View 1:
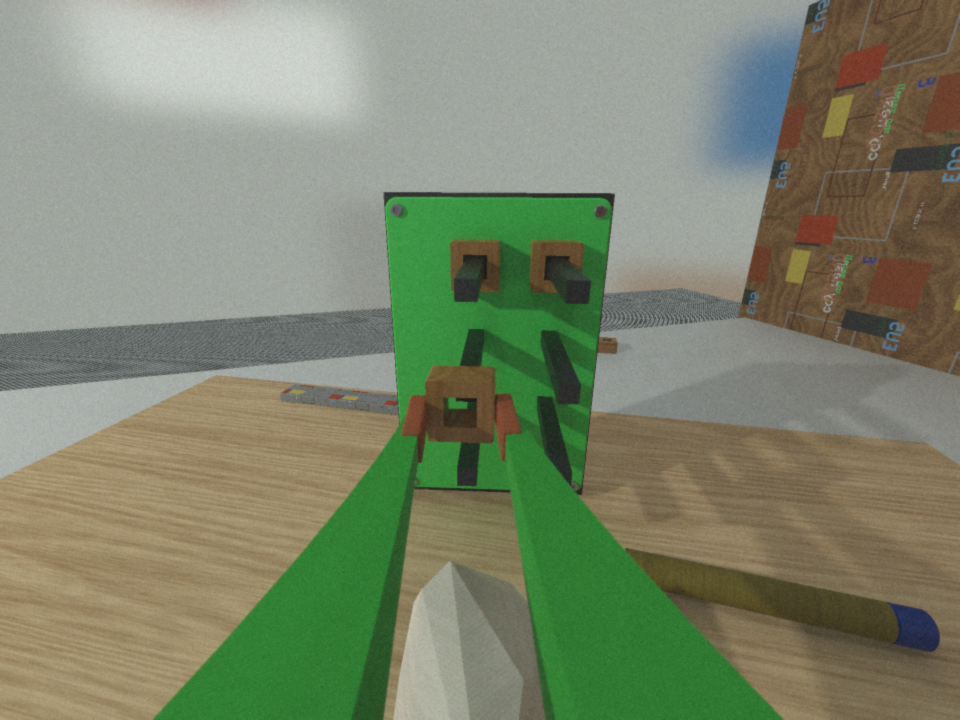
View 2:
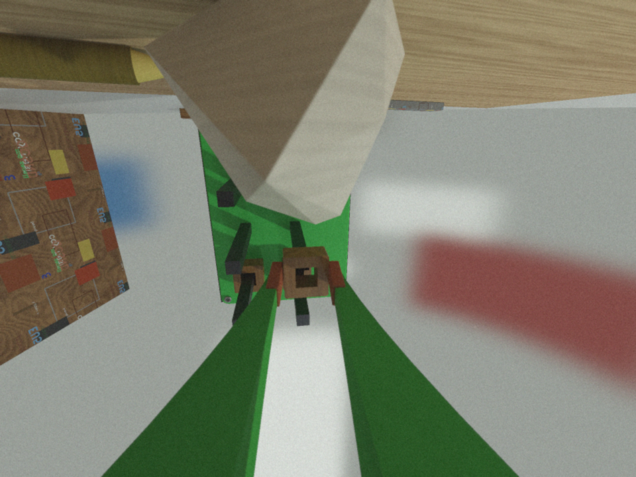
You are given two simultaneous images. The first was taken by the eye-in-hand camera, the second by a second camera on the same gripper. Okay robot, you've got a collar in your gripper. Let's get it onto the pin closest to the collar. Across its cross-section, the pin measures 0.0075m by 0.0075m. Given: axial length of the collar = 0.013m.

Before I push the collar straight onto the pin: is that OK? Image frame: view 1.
Yes. It's lined up and straight, so push it straight on.
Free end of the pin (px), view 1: (466, 392)
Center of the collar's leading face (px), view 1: (463, 394)
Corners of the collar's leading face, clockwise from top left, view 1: (431, 365), (495, 366), (494, 423), (433, 421)
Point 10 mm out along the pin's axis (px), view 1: (464, 404)
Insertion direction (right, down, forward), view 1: [0.04, -0.35, 0.94]
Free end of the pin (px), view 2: (302, 264)
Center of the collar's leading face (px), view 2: (304, 265)
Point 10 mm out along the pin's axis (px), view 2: (304, 272)
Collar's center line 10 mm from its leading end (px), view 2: (305, 274)
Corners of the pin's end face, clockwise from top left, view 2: (295, 258), (309, 257), (309, 270), (295, 271)
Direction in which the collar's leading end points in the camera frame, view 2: [-0.14, -0.34, 0.93]
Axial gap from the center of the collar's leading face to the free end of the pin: 2.3 mm
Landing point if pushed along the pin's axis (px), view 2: (303, 264)
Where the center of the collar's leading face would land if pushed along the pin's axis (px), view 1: (464, 392)
